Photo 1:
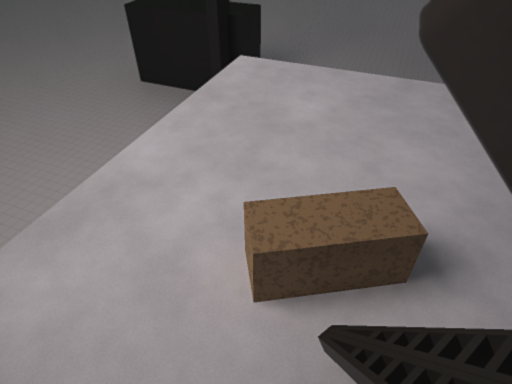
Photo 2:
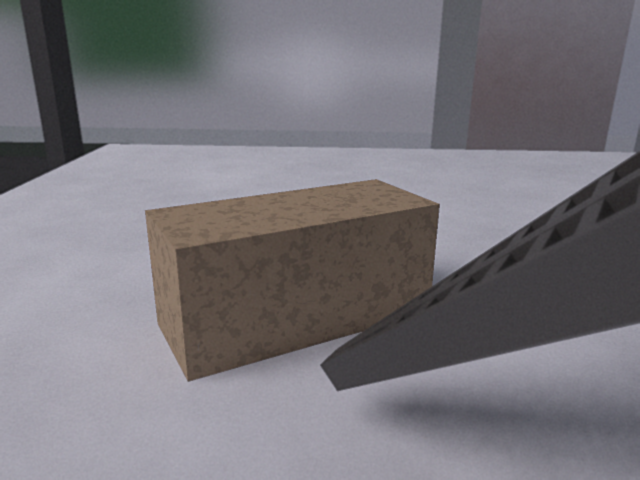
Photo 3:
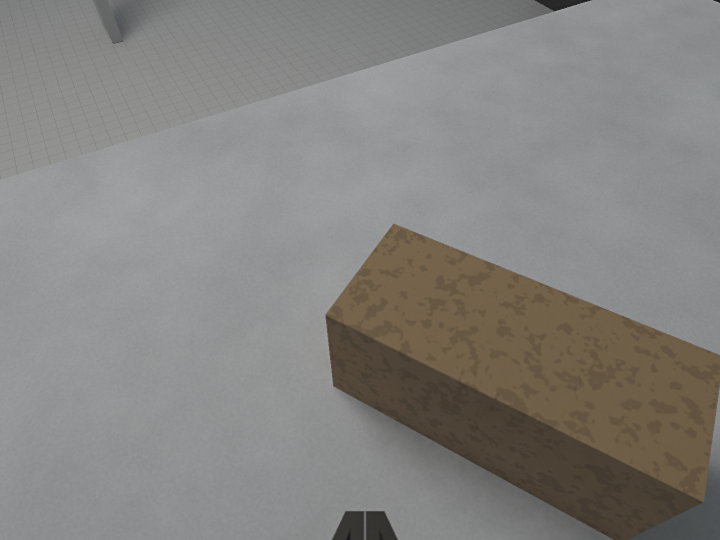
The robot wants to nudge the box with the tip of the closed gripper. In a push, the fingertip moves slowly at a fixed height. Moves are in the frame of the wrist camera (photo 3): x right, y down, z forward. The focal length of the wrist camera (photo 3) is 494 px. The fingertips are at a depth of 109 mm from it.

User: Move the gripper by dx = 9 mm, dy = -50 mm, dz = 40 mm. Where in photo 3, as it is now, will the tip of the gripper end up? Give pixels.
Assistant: [392, 291]

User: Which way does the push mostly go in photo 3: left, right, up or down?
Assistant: up

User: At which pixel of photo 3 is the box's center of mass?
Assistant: [499, 373]

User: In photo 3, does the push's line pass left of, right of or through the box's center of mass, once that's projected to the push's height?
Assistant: Left of it

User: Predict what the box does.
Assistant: It slides, and turns clockwise by about 35° (seen from above).
